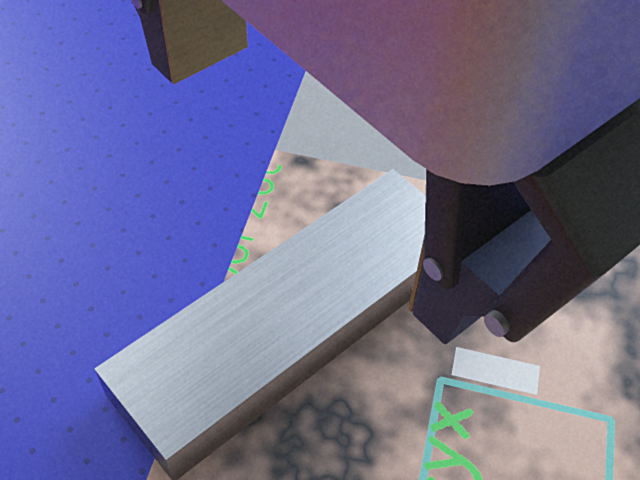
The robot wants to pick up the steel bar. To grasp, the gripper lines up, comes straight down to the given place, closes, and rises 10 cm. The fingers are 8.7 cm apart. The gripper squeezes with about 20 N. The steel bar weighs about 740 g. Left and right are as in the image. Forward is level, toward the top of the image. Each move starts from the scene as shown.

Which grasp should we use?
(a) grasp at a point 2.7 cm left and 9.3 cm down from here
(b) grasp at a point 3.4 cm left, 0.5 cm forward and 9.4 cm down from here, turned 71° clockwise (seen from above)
(a)

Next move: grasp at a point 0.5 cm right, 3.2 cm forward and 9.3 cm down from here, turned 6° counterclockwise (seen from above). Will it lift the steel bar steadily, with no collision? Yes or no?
Yes

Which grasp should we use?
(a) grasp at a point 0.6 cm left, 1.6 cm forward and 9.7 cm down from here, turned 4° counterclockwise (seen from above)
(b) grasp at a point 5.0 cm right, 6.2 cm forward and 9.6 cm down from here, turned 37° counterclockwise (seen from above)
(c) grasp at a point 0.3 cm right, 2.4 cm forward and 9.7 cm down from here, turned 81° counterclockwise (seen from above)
(a)

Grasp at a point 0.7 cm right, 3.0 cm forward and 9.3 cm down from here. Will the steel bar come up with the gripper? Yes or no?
Yes

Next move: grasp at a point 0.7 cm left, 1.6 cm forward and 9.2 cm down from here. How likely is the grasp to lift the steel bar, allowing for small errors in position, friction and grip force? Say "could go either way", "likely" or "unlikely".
likely
